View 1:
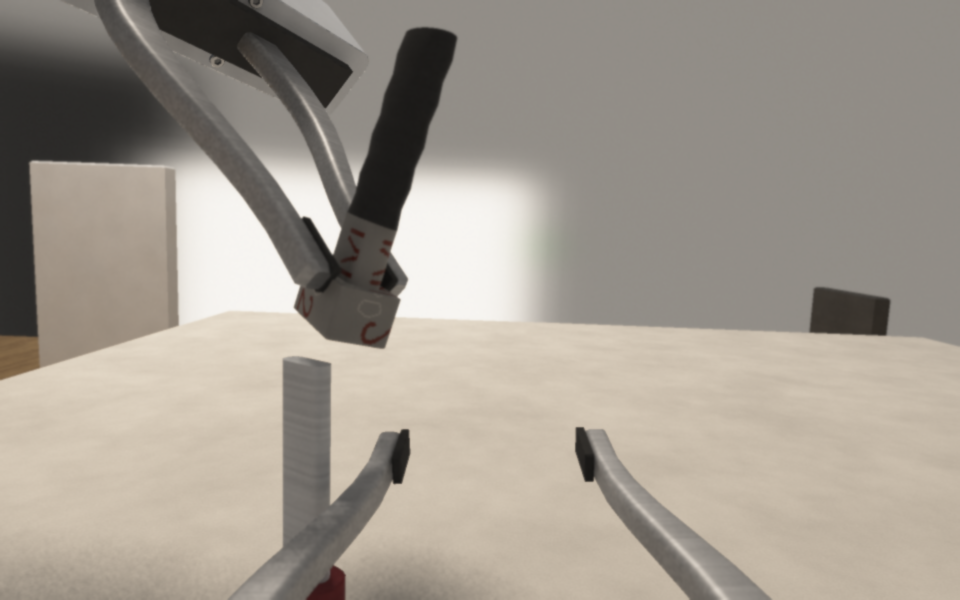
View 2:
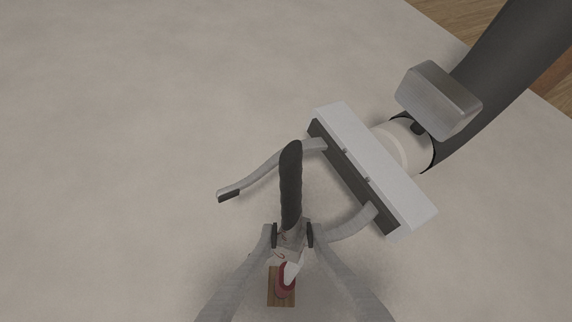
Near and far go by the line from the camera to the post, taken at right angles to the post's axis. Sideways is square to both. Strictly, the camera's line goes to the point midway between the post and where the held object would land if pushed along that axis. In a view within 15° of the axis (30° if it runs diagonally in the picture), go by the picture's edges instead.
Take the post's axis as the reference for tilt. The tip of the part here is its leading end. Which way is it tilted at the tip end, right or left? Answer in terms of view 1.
left

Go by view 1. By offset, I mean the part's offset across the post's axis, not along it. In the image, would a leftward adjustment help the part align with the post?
Yes

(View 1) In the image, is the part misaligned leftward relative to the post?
No
